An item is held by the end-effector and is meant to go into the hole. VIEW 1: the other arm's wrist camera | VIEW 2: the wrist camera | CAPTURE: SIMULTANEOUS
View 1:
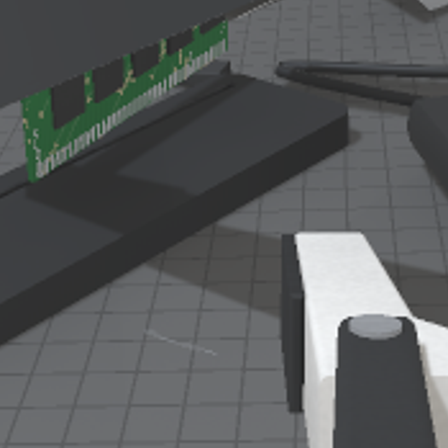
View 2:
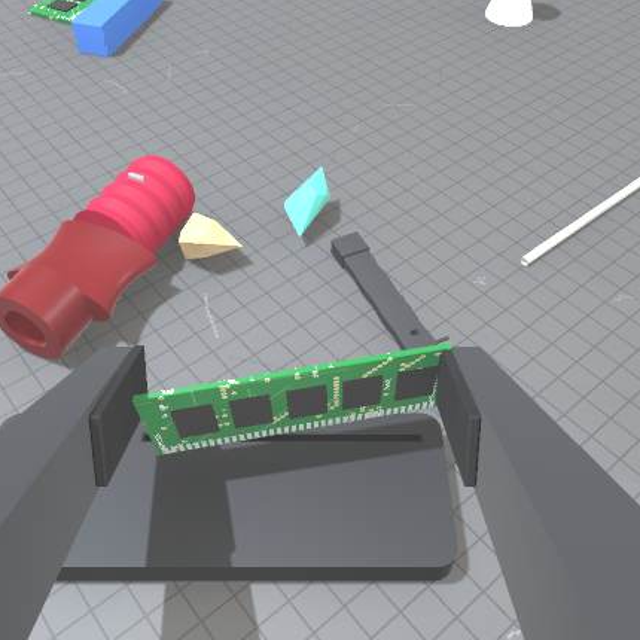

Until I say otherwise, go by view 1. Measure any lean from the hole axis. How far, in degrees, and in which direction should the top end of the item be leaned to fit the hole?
3.9° to the left

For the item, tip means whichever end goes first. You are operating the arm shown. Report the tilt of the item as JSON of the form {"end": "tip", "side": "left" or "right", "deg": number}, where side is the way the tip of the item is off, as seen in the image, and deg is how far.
{"end": "tip", "side": "left", "deg": 3.9}

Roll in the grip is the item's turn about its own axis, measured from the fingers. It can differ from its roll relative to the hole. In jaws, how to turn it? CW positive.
+10.3°

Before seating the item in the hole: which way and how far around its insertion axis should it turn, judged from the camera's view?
clockwise 10.2°

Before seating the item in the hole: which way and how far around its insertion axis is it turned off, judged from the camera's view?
counterclockwise 10.2°

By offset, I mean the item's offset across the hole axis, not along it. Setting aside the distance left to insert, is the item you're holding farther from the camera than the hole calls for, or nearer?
Farther

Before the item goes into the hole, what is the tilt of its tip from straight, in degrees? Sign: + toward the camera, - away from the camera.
-6.5°

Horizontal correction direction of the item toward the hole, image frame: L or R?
L

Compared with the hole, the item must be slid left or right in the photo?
Left
